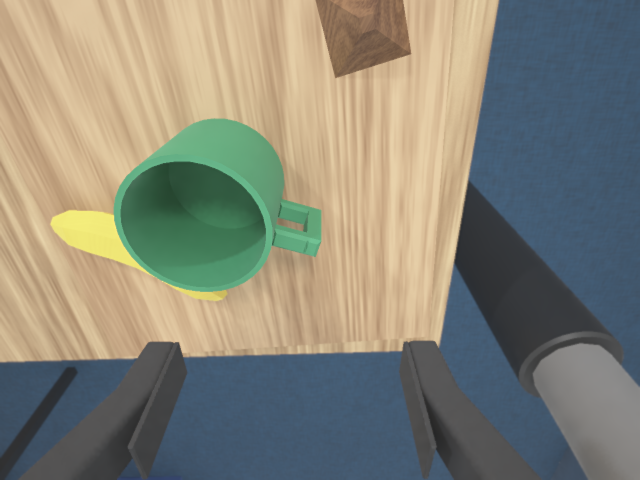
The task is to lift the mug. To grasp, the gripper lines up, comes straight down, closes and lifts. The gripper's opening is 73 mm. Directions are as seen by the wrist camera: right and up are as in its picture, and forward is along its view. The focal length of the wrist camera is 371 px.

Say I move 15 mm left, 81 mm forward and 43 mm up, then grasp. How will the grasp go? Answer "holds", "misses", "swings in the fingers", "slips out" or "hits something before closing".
holds

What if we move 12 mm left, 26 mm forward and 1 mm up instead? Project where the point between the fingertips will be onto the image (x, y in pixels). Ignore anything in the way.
(268, 333)

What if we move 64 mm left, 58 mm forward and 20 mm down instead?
(171, 360)

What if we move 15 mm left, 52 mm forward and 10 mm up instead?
(269, 301)

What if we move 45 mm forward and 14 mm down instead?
(299, 355)

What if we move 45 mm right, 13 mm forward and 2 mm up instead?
(416, 339)

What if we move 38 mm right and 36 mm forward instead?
(386, 330)

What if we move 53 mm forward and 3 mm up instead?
(300, 316)
